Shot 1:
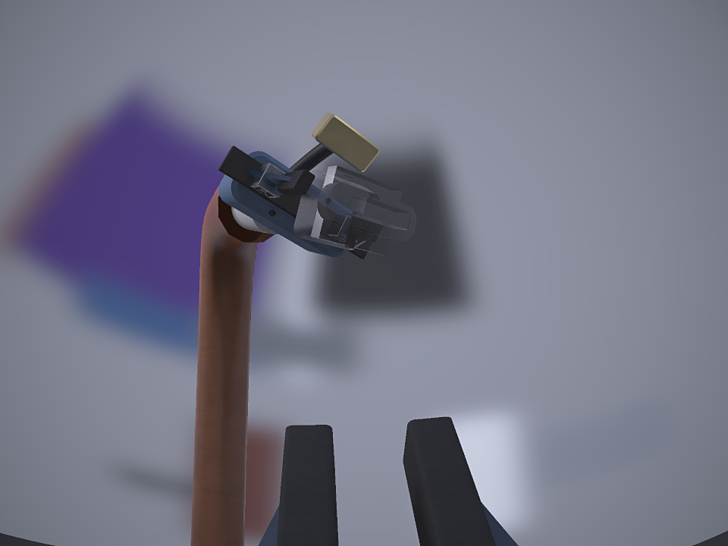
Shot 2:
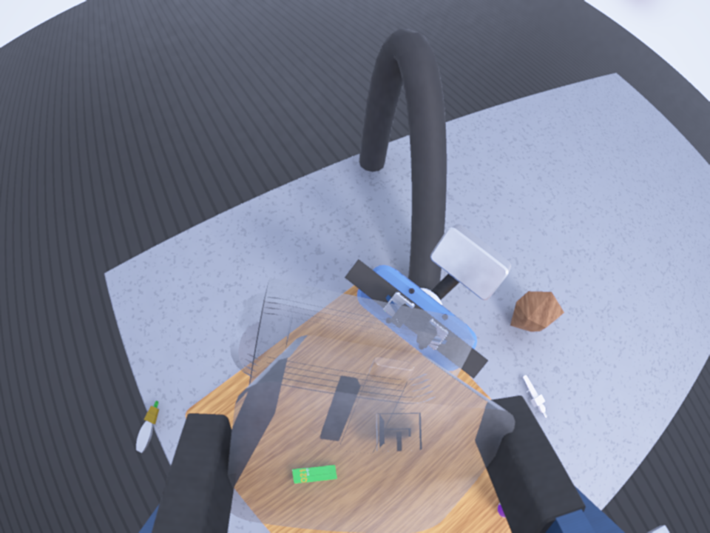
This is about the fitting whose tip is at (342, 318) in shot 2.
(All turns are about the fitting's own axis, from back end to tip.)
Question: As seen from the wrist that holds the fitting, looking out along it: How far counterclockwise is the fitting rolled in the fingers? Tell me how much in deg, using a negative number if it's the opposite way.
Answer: -15
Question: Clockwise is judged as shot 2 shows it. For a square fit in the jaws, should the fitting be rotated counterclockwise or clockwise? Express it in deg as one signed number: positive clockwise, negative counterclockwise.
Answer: -15
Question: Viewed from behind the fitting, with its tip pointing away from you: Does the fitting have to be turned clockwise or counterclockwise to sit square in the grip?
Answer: Counterclockwise
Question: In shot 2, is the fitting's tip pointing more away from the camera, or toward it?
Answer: Away
